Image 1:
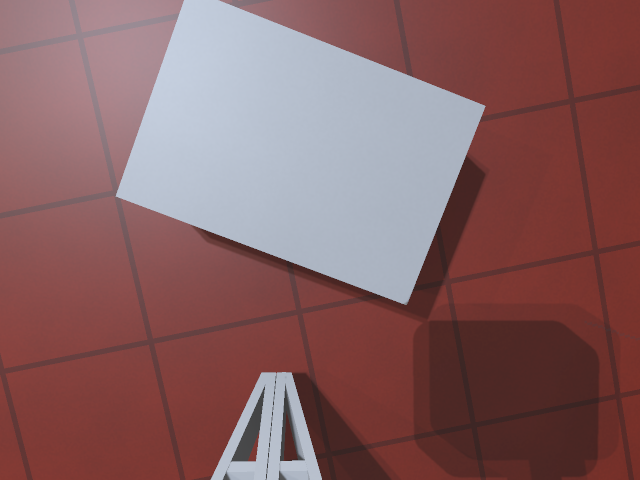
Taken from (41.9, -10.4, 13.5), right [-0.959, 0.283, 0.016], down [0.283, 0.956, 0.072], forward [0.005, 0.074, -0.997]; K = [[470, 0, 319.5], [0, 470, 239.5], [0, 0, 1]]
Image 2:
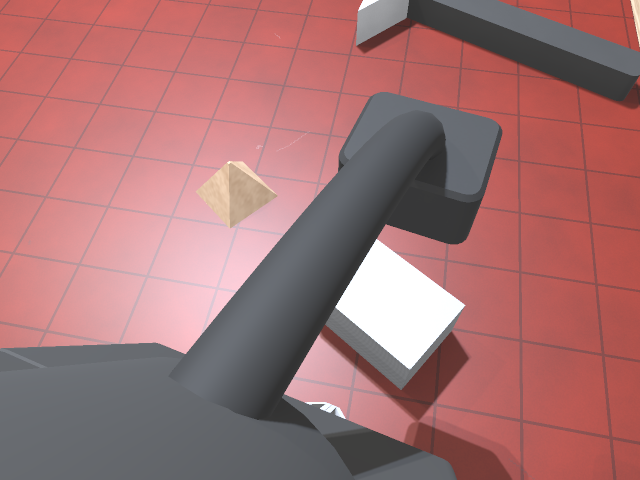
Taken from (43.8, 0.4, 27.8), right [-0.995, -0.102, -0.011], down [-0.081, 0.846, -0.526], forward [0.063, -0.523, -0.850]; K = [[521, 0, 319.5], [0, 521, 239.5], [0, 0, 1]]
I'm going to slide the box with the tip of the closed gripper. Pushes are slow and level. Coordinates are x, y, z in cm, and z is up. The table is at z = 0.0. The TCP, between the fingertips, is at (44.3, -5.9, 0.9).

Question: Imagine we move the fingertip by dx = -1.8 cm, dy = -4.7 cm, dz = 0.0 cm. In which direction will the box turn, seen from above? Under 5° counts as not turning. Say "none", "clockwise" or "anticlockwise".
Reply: none

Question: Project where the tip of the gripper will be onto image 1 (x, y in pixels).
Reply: (290, 203)

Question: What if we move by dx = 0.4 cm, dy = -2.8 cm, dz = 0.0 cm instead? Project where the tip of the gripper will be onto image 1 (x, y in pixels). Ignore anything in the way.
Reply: (232, 291)

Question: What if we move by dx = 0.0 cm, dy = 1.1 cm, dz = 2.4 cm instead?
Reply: (283, 470)
